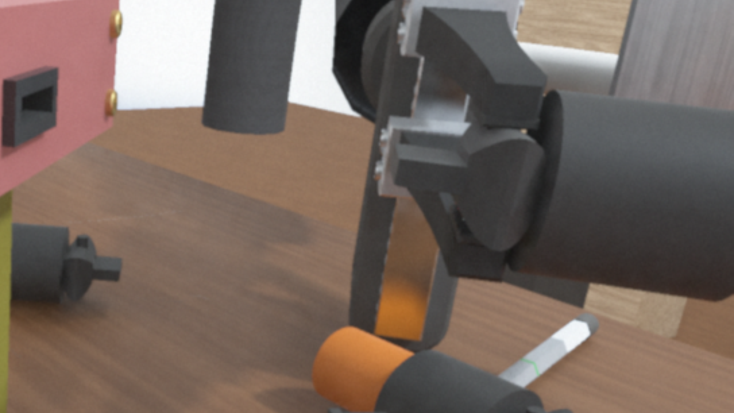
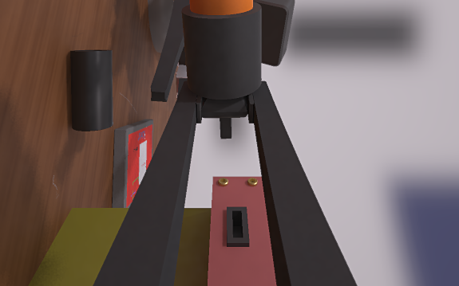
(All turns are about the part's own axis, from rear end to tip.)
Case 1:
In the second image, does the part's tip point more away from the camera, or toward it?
Away
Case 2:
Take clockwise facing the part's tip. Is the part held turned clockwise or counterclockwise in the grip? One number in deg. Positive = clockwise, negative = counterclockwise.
-2
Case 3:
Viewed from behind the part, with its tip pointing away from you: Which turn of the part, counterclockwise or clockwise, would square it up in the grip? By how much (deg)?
Counterclockwise, 2°
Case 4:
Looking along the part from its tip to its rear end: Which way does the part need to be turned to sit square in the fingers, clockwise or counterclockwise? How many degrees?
Clockwise, 2°
